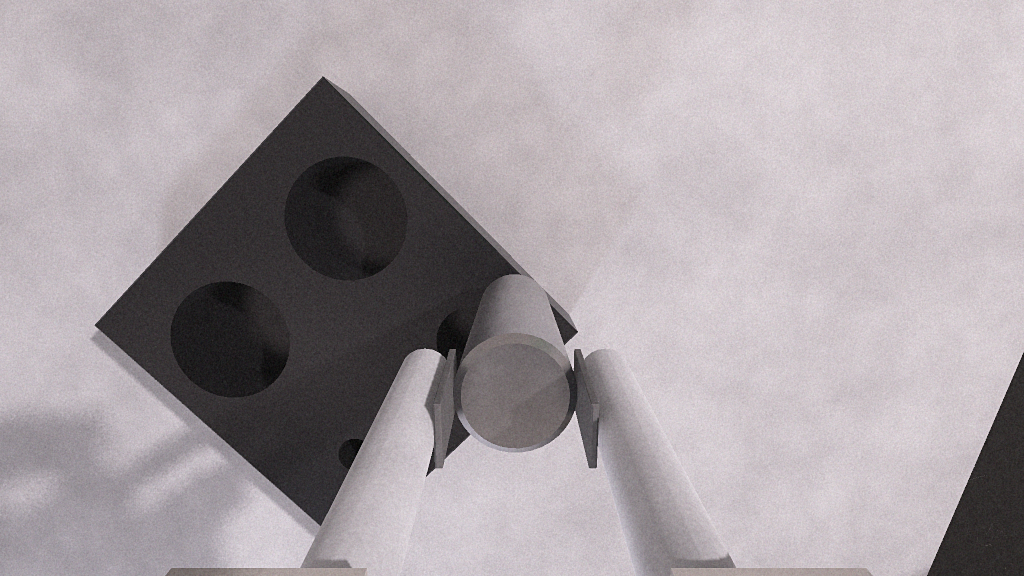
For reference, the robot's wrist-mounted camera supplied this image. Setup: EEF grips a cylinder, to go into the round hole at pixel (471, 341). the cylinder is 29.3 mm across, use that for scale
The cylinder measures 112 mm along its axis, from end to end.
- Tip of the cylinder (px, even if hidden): [514, 307]
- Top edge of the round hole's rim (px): [471, 306]
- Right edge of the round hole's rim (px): [506, 341]
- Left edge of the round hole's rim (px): [436, 341]
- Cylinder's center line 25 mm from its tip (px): [514, 319]
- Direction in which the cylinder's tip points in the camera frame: [0.00, -0.15, 0.99]
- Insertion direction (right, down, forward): [0.00, -0.15, 0.99]
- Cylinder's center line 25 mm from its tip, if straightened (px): [514, 319]
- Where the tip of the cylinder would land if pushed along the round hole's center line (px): [514, 299]
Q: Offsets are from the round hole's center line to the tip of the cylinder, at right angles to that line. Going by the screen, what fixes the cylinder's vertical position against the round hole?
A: Bring it lower
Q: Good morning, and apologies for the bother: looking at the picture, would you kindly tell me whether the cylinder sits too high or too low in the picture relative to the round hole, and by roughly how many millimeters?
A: Too high, by 20 mm
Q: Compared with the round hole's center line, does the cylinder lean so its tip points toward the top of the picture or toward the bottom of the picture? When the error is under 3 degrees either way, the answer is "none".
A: none
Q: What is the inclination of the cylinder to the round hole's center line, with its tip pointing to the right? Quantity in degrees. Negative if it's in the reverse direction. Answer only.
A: 0
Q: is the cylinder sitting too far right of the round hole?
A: yes
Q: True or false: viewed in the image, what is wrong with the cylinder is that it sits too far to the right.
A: True
